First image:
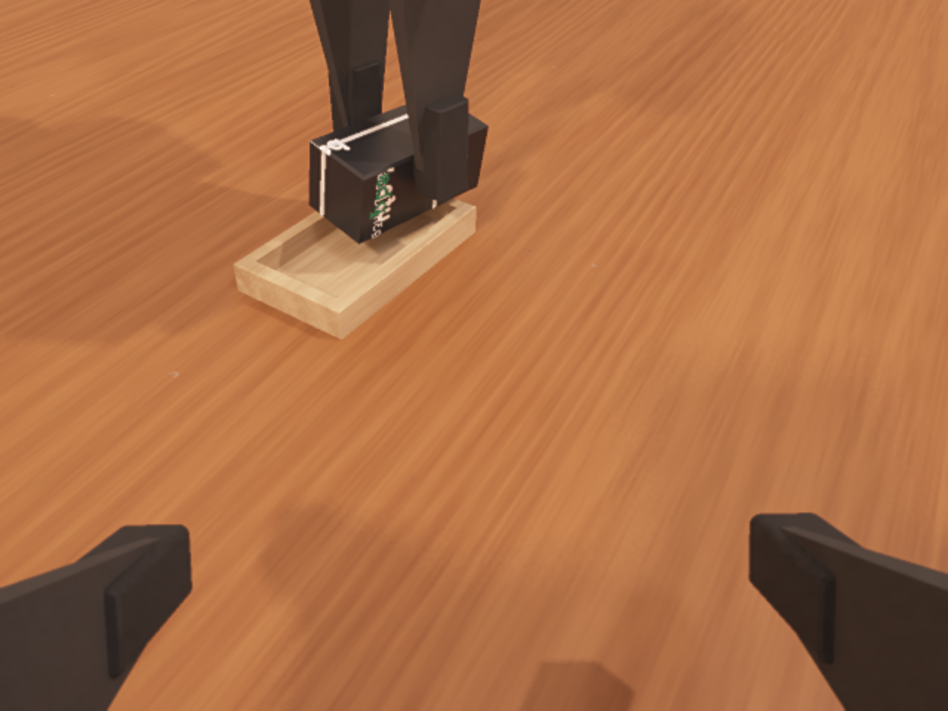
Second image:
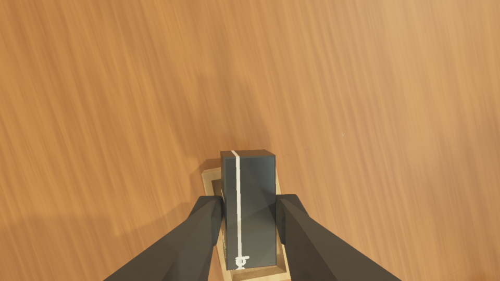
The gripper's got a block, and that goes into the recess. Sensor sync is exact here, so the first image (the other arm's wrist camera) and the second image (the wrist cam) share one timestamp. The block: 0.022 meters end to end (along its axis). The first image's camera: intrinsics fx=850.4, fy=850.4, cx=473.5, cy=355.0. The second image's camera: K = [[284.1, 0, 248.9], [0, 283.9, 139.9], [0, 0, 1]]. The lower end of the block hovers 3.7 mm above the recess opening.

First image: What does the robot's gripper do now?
Swing the block's back end 7° to the left and 6° away from the viewer, pivoting on its leading end. Roll it 10° anticlockwise, as seen from its back end. Shift the block 10.6 mm to the left and 12.7 mm toward the viewer. Then push it straight in.

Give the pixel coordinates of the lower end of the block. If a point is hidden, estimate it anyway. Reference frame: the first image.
(396, 197)

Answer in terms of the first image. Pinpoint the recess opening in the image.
(361, 233)

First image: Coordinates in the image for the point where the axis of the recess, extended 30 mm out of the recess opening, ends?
(353, 135)

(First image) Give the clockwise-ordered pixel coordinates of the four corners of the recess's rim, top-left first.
(255, 261), (380, 179), (457, 207), (337, 298)

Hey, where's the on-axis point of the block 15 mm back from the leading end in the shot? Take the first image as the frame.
(400, 153)

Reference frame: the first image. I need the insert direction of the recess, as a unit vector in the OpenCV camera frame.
[-0.02, 0.76, 0.65]

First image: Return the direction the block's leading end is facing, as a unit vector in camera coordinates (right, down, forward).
[-0.15, 0.69, 0.71]

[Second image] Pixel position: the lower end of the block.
(243, 198)

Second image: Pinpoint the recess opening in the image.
(249, 227)

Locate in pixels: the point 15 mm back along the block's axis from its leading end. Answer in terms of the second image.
(248, 208)

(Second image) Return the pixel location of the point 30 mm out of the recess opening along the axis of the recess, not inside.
(250, 258)

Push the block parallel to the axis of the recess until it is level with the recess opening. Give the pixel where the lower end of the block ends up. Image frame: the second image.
(243, 196)

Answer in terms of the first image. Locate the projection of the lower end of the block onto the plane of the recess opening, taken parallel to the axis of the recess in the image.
(396, 208)

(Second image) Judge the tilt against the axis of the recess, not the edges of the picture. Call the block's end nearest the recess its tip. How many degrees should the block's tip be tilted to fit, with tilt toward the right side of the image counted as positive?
9°

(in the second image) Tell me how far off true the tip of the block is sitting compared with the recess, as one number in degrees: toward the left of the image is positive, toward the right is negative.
9°
